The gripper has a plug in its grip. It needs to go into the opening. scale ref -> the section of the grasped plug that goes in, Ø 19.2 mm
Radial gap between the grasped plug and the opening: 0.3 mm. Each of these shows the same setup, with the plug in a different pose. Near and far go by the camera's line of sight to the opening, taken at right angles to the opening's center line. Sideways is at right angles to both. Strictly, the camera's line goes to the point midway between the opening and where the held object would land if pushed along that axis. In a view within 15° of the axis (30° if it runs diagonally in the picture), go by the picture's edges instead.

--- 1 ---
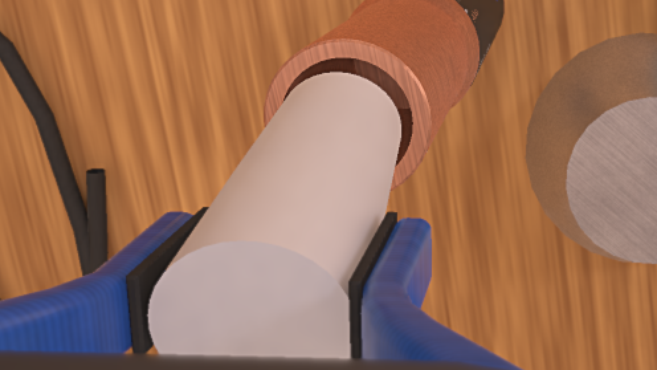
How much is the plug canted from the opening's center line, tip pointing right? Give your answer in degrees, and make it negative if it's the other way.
-3
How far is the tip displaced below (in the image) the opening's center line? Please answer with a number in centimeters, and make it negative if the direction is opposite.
0.00
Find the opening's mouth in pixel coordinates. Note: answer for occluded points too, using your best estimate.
(347, 122)
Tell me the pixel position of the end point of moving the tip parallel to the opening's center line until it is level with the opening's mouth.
(346, 122)

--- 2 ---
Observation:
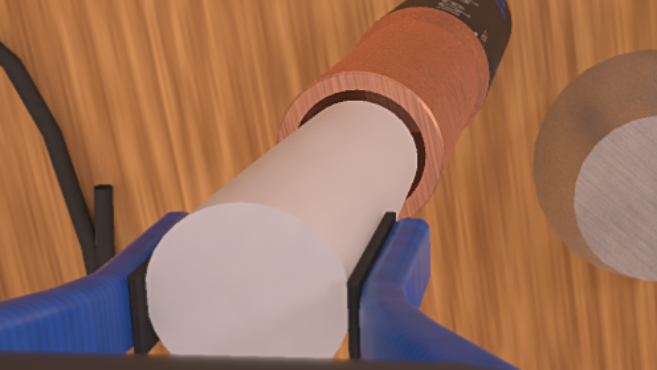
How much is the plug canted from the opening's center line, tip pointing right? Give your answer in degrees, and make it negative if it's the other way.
0
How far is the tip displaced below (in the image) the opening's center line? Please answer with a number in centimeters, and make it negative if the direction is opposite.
0.03
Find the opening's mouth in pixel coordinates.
(359, 153)
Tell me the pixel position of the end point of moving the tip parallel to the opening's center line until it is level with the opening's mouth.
(360, 155)

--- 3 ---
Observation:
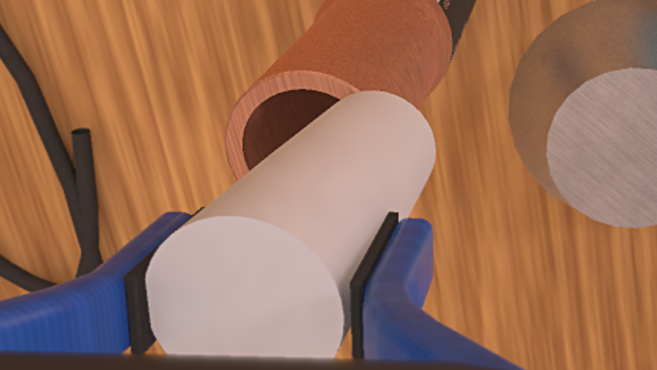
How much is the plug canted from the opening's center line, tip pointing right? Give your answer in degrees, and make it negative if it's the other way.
6
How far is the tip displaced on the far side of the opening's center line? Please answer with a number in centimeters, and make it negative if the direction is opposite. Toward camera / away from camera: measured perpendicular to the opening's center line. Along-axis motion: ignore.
-0.66
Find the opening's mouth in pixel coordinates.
(308, 151)
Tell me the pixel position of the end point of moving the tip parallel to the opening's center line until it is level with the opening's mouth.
(378, 144)
